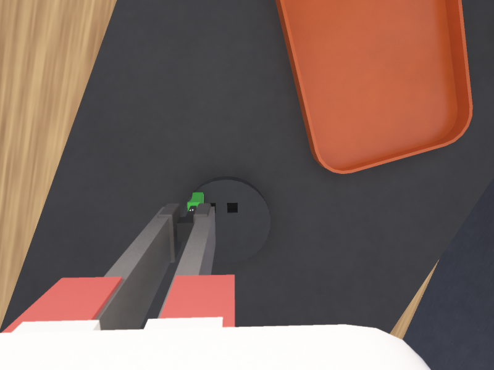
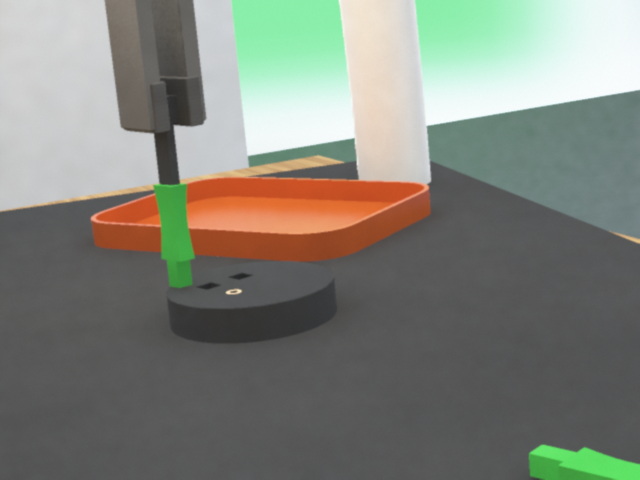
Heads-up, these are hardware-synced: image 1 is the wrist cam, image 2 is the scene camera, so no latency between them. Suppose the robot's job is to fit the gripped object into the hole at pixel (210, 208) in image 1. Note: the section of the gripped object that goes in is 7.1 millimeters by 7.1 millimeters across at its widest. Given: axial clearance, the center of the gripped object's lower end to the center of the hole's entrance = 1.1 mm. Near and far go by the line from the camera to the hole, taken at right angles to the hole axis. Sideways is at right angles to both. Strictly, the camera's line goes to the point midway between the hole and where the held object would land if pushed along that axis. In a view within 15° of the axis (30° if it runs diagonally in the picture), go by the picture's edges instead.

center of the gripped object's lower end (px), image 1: (199, 198)
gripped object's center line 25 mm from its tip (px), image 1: (196, 205)
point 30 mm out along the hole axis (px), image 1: (207, 220)
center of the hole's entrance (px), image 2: (208, 285)
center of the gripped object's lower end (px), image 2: (181, 285)
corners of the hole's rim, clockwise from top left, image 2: (195, 286), (210, 282), (221, 285), (206, 289)
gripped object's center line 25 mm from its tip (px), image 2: (174, 229)
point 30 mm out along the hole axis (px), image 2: (200, 218)
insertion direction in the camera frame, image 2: [0.09, 0.97, 0.23]
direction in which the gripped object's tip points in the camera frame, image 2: [0.09, 0.98, 0.18]
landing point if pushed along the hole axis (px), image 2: (181, 287)
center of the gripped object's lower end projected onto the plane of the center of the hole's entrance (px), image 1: (199, 197)
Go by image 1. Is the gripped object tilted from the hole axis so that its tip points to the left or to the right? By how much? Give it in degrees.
1.2° left
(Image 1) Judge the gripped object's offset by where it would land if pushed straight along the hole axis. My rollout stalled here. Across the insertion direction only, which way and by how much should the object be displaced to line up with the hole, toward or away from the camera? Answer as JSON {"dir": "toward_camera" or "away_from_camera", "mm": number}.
{"dir": "away_from_camera", "mm": 4.9}
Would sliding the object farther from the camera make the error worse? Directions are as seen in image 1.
No
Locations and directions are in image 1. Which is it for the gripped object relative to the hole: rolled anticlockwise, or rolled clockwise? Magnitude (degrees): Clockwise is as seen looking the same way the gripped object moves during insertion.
Unclear from this view: probably between 23.0° clockwise and 5.0° anticlockwise. I'd look again from closer, or from another side.
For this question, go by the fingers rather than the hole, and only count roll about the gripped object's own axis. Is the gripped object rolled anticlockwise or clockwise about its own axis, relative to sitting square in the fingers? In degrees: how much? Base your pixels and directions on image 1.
Can't tell exactly from this view: somewhere between 6.0° clockwise and 23.0° anticlockwise. I'd look again from closer, or from another side.
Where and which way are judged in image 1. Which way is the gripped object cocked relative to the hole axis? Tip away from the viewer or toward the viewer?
away
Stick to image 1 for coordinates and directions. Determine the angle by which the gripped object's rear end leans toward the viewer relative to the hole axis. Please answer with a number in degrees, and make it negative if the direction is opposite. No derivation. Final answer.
2.8
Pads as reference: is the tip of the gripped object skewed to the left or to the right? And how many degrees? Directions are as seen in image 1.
2.1° left
